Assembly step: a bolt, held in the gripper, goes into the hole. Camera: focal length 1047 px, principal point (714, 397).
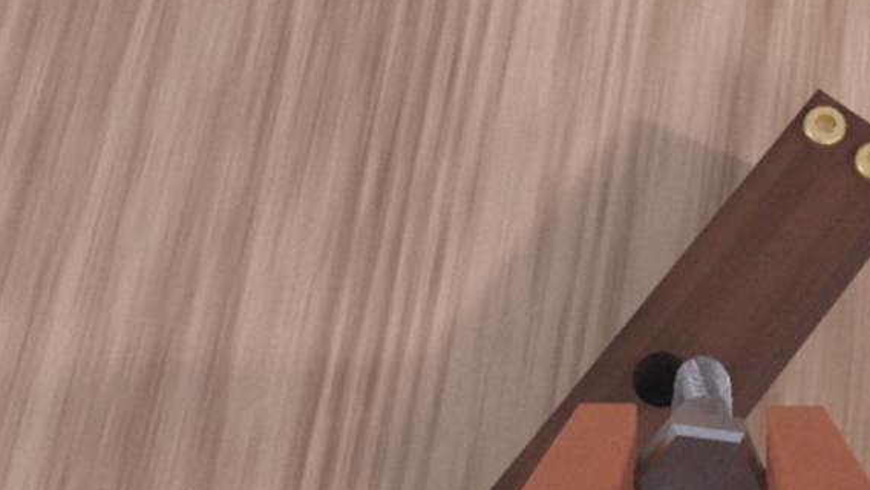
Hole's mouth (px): (661, 379)
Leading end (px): (702, 381)
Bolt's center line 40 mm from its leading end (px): (701, 458)
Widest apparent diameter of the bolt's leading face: 52 px
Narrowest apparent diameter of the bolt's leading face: 50 px
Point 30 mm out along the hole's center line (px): (654, 316)
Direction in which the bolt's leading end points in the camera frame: [-0.01, -0.23, 0.97]
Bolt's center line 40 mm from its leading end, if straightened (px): (705, 289)
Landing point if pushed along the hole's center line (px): (702, 387)

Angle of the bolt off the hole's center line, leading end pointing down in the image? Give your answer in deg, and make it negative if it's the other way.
-27

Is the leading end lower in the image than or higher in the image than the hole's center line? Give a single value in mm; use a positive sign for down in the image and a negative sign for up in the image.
1.2

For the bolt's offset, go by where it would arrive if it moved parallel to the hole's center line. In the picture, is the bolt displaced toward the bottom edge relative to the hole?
Yes
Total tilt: 27 degrees
